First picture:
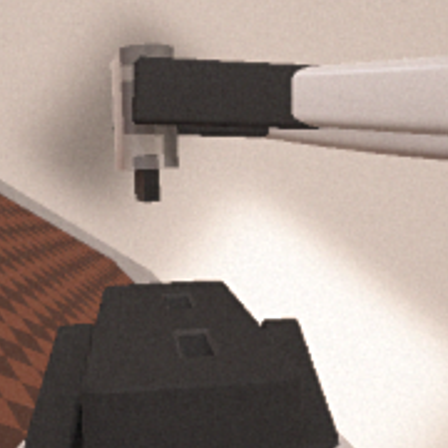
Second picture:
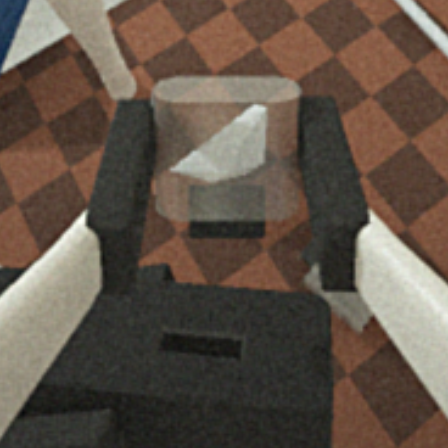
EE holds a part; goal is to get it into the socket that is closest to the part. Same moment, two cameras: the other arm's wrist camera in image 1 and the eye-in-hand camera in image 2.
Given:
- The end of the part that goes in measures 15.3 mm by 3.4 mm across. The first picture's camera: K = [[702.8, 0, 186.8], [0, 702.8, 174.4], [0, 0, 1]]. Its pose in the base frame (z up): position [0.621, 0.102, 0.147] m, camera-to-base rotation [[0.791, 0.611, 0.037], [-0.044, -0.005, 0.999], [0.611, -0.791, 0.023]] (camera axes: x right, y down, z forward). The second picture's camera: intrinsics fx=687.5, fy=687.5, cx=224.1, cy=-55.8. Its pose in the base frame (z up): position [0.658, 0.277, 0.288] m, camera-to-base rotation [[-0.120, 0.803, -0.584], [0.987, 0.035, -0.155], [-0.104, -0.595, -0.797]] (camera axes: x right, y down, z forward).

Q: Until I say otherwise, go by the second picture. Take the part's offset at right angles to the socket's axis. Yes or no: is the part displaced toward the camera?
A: No
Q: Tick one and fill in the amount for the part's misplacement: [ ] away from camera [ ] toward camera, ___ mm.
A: Away from camera, 5.1 mm
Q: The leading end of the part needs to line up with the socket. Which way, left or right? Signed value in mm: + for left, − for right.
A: 5.5
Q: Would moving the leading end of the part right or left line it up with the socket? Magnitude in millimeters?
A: 5.5 mm left
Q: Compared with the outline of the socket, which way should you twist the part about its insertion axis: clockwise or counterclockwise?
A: Twist it clockwise.
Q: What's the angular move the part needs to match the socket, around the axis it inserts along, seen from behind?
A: 7 degrees clockwise
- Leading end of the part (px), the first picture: [147, 201]
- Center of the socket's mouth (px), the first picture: [179, 300]
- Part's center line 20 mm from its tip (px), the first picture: [143, 110]
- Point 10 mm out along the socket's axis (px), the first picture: [177, 254]
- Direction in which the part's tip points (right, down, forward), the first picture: [0.05, 1.00, 0.01]
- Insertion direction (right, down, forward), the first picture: [0.05, 1.00, 0.01]
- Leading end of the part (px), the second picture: [226, 233]
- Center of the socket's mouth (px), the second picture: [200, 342]
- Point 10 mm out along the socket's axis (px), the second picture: [200, 300]
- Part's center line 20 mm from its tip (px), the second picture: [226, 145]
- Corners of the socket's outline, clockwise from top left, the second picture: [163, 329], [242, 337], [240, 355], [158, 347]
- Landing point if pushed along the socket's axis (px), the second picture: [227, 322]
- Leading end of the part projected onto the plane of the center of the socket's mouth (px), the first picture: [151, 298]
